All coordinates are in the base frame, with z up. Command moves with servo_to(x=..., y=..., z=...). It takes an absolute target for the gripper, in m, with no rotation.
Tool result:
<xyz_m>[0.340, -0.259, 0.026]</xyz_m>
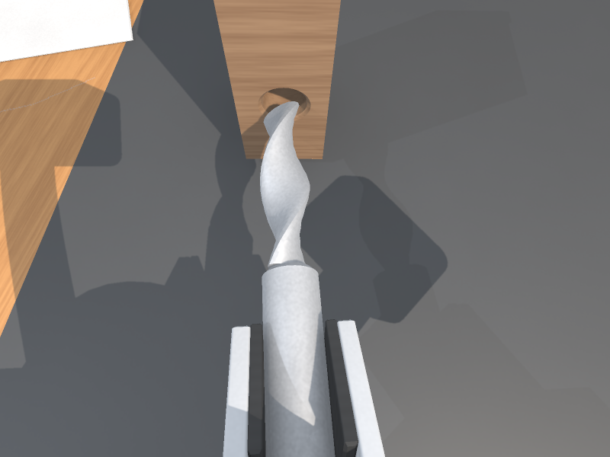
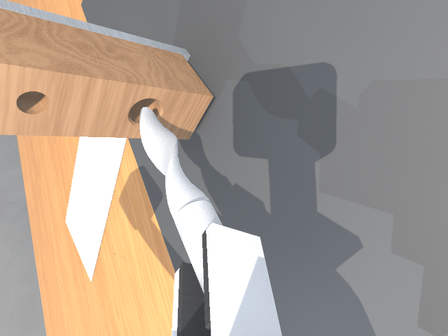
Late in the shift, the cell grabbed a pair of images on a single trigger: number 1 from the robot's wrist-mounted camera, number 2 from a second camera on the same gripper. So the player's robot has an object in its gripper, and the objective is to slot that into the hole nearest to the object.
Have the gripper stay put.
servo_to(x=0.340, y=-0.259, z=0.026)
